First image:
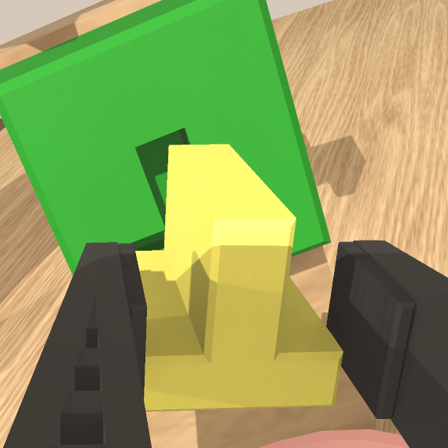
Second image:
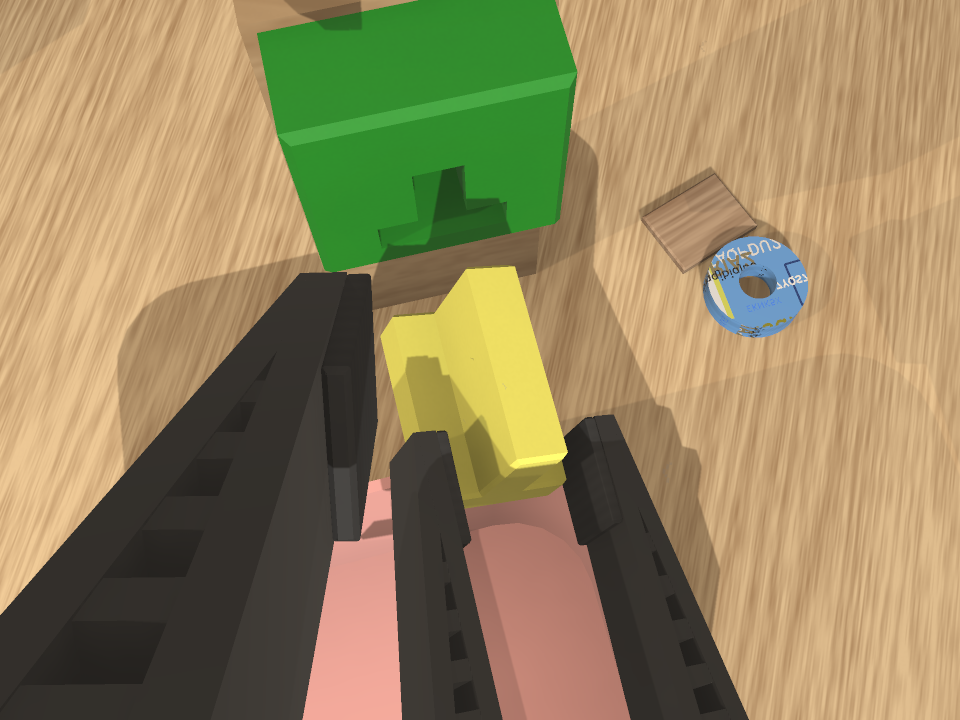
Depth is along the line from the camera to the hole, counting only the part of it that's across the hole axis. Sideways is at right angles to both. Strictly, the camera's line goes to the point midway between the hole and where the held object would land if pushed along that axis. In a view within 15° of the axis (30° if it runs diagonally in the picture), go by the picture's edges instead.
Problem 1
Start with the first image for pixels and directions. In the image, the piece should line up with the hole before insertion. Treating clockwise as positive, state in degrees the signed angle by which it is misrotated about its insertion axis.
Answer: +22°
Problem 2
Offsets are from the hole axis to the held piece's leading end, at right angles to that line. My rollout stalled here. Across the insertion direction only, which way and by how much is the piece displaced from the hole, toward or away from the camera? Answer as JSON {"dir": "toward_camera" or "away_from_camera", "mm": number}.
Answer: {"dir": "toward_camera", "mm": 4.2}
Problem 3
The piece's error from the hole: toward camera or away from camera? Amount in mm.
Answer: Toward camera, 4.2 mm.
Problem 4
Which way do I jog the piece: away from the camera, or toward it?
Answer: away
